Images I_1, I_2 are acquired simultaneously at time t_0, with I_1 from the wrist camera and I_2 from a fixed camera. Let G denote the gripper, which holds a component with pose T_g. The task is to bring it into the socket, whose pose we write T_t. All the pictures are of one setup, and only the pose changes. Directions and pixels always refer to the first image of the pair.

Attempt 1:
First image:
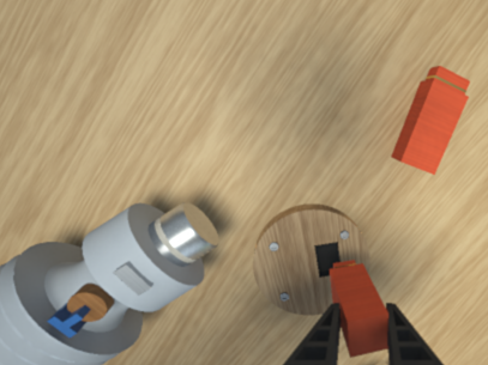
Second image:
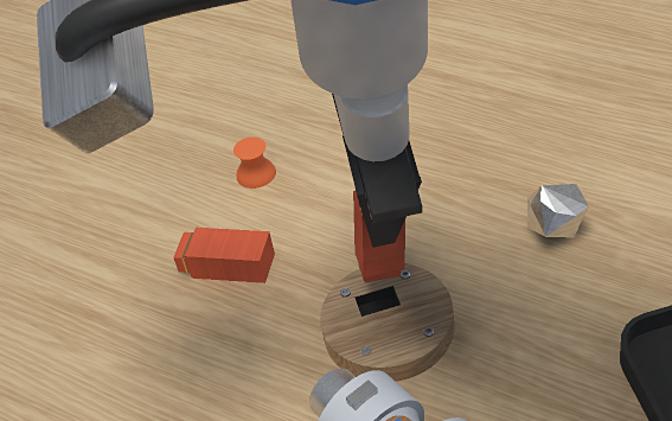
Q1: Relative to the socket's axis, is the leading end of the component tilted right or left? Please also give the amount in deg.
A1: left, 1 degree

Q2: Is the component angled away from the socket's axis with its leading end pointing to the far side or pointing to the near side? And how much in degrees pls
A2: near side, 7 degrees

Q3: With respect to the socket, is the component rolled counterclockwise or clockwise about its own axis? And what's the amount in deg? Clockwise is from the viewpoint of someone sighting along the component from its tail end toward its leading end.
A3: clockwise, 1 degree

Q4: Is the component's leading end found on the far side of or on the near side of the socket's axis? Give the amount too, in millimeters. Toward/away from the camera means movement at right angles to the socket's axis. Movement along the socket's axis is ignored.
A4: far side, 5 mm
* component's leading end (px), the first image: x=344, y=275
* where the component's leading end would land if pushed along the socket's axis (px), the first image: x=340, y=265

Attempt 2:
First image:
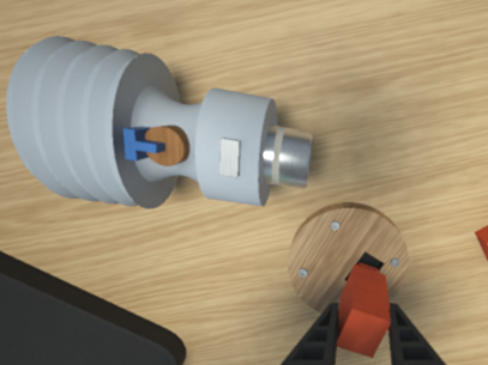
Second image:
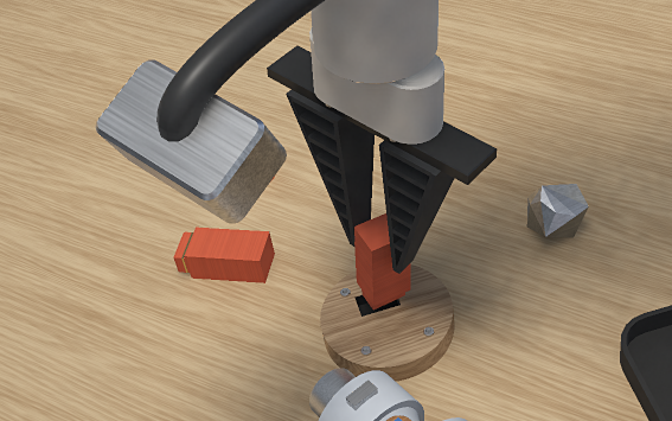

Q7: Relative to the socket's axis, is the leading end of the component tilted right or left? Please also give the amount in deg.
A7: right, 5 degrees

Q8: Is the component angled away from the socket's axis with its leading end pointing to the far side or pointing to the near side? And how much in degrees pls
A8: near side, 2 degrees

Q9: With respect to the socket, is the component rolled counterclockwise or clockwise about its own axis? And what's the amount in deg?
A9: counterclockwise, 13 degrees

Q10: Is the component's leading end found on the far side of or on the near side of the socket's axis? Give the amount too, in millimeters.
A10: far side, 4 mm
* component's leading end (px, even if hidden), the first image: x=362, y=279
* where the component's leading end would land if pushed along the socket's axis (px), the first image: x=362, y=278

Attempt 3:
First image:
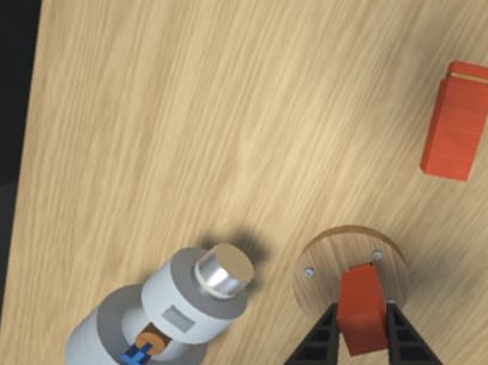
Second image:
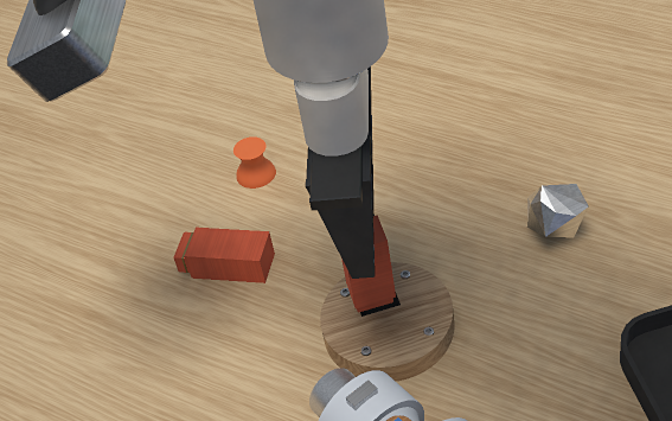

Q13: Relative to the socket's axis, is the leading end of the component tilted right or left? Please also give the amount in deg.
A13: 0 degrees

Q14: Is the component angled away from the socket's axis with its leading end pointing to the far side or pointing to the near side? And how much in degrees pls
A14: 0 degrees

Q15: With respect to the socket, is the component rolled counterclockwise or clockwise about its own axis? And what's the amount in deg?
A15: 0 degrees

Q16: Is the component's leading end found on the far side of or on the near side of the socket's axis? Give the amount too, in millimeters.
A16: near side, 2 mm
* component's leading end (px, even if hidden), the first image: x=363, y=279
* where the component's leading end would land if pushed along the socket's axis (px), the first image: x=363, y=276
